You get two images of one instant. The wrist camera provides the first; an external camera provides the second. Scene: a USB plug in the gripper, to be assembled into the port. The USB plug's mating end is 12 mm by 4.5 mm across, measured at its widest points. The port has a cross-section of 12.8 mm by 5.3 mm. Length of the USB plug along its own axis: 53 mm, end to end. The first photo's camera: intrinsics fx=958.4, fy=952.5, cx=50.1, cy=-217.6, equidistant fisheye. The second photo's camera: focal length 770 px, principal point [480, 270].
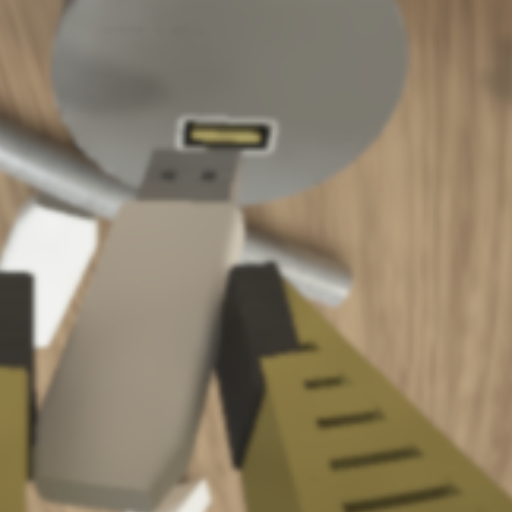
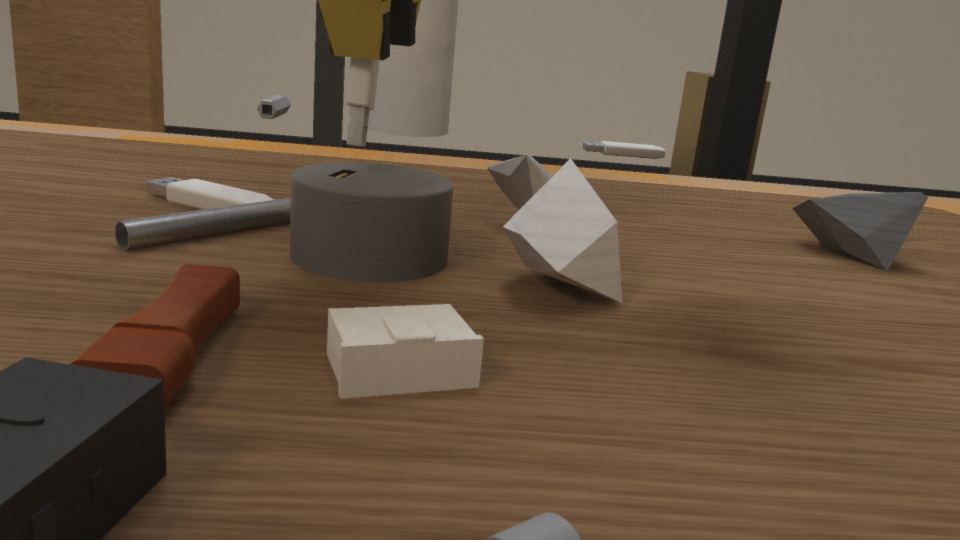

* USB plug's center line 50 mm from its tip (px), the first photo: [101, 473]
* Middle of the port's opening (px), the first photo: [226, 135]
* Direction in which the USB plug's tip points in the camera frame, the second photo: [-0.13, 0.98, 0.14]
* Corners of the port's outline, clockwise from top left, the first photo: [183, 119], [273, 123], [268, 150], [180, 146]
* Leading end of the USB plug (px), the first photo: [198, 160]
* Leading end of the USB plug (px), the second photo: [356, 146]
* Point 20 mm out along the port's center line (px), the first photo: [230, 234]
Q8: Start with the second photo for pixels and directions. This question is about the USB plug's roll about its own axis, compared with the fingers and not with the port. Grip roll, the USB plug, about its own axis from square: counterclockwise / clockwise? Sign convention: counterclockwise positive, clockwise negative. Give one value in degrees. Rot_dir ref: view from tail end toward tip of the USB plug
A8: +12.8
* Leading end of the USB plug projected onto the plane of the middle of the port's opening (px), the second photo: [355, 172]
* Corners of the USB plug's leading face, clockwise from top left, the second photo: [346, 144], [361, 146], [365, 147], [351, 145]
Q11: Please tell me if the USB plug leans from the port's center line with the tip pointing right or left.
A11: Left
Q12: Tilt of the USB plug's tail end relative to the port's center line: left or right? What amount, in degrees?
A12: Right, 3.7 degrees
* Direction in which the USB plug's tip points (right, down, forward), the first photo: [0.30, -0.31, 0.90]
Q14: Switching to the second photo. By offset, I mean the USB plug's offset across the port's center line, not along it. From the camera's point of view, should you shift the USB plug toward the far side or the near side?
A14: The near side
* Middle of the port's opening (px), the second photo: [343, 173]
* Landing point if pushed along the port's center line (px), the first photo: [198, 122]
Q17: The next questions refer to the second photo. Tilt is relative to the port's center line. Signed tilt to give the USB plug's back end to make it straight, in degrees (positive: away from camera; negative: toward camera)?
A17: -9.4°
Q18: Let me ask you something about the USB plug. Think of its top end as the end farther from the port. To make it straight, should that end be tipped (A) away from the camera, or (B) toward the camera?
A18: B
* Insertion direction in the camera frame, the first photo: [0.13, -0.33, 0.94]
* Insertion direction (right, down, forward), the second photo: [-0.09, 0.95, 0.30]
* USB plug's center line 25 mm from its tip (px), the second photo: [364, 64]
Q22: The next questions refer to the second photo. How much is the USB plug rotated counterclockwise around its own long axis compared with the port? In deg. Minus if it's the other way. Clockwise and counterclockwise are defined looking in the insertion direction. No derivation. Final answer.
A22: +12.8
